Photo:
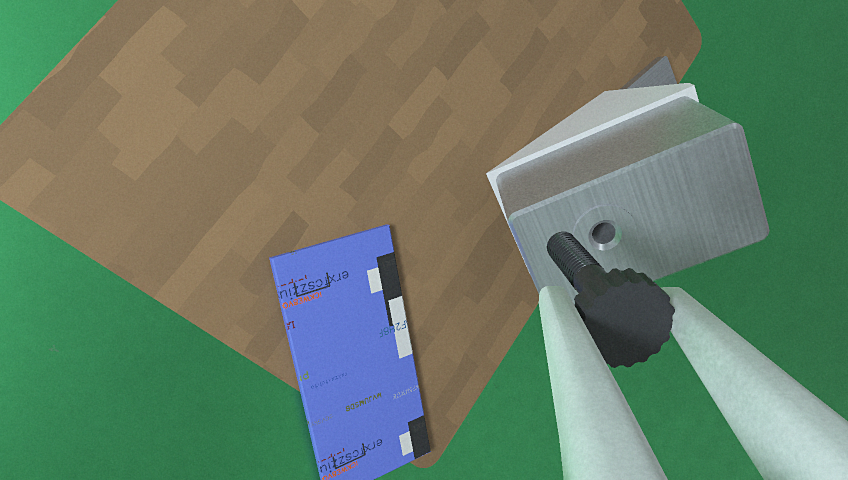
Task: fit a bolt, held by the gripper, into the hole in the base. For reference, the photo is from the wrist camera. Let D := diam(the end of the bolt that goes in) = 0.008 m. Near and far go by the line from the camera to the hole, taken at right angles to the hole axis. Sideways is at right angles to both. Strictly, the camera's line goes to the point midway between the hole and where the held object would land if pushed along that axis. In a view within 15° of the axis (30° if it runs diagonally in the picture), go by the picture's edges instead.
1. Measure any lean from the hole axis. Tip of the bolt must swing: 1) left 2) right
2
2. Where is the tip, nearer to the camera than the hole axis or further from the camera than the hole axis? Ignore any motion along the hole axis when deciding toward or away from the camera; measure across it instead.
nearer
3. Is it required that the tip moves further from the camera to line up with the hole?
yes
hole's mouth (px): (605, 235)
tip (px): (561, 245)
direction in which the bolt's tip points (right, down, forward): [-0.11, -0.35, 0.93]
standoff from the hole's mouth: 62.1 mm
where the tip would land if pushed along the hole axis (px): (526, 170)
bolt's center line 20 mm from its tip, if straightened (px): (577, 281)
